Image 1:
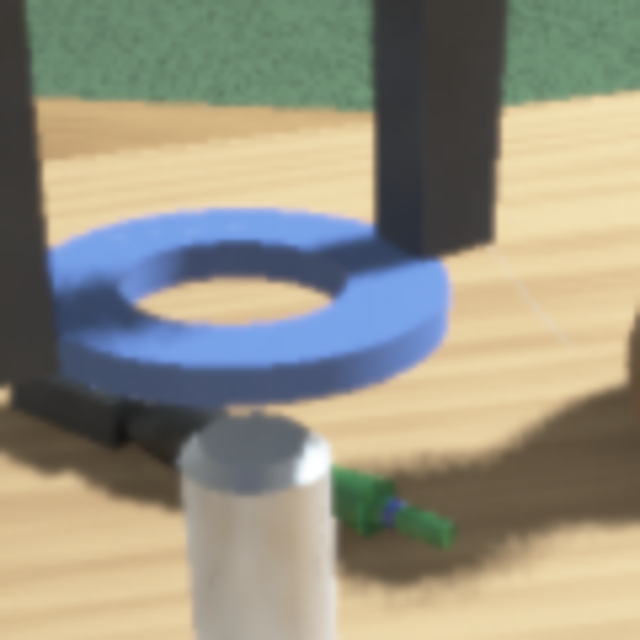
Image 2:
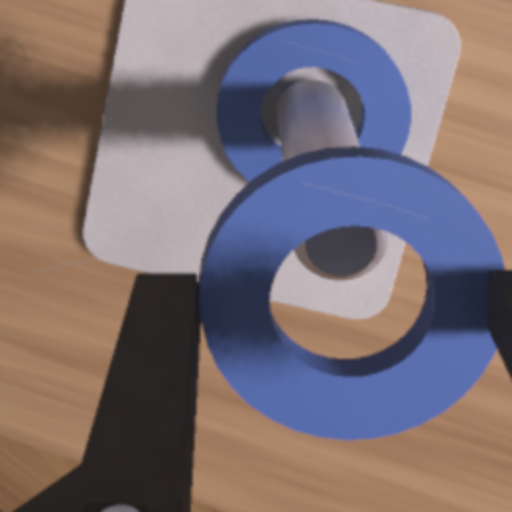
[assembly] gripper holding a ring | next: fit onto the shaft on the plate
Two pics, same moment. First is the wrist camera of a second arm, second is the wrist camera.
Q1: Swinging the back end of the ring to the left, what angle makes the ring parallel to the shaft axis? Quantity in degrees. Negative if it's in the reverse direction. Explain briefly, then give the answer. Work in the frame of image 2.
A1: Leading end at [346, 286]
10 mm back along its center line: [361, 326]
If it were straight, that would be at [355, 329]
The difference has a component of 7.3 px to the right
At about 7.77 px/mm, that's 7.3 / 7.77 = 0.9 mm
Its back end leans asin(0.9 / 10) = 5° that way, so its leading end points to the left
Answer: 5
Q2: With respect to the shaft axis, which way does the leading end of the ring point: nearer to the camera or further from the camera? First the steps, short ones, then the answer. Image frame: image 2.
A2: If it were straight, the ring would be seen about 33° from end-on
It's seen about 31° from end-on
Its back end leans 33 - 31 = 2° nearer to the camera, so its leading end points further from the camera
Answer: Further
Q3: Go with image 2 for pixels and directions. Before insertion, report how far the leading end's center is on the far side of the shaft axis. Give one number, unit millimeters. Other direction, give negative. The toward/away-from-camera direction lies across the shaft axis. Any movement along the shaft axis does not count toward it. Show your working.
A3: Image 2: leading end at [346, 286], shaft at [340, 244]
Image 1: leading end at [233, 321], shaft at [253, 439]
Let g be the gap along the axis, d the offset away from image 2's camera, and s the offset to the right in image 2
s ≈ -0.6 mm
In image 2 it looks 5.6 mm out along the axis: 0.51 g + 0.86 d = 5.6
In image 1 it looks 11.7 mm out along the axis: 0.86 g - 0.41 d + 0.3 s = 11.7
Solving: g = 13.2 mm, d = -1.3 mm
Answer: -1.3
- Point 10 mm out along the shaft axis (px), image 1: [247, 352]
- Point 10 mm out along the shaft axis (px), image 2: [348, 280]
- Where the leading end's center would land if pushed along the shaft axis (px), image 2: [335, 238]
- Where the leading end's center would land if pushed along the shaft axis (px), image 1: [241, 436]
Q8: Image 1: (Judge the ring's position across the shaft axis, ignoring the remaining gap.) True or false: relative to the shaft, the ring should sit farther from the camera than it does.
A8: False
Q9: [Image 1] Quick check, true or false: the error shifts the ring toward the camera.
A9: False
